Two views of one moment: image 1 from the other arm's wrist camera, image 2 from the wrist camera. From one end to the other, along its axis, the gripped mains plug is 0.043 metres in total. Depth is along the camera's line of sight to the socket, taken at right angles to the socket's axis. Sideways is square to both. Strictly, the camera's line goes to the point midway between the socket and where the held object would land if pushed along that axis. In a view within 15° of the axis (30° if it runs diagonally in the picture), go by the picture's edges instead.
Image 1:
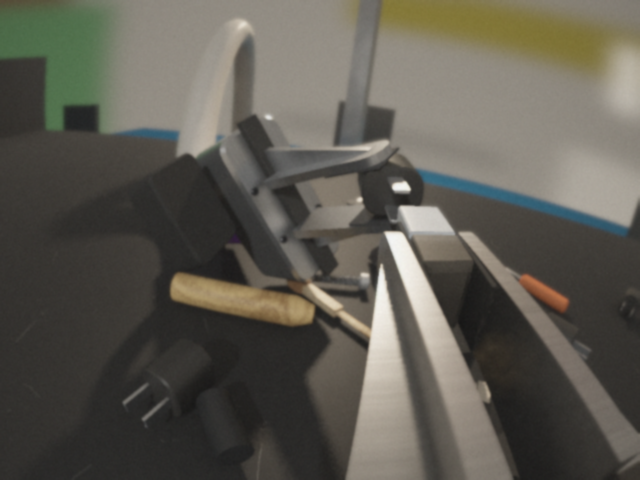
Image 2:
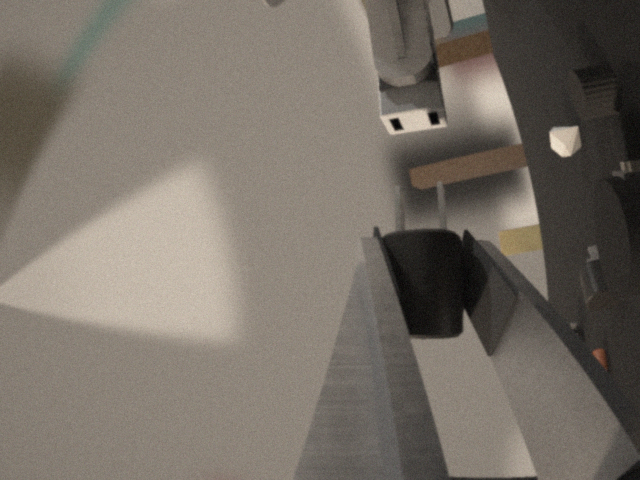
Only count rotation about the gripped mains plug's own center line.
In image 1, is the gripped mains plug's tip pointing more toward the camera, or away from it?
toward
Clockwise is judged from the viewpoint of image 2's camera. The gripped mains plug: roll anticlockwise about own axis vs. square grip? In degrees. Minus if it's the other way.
27
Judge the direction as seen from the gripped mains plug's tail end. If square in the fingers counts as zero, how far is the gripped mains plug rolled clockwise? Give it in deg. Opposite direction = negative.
-27
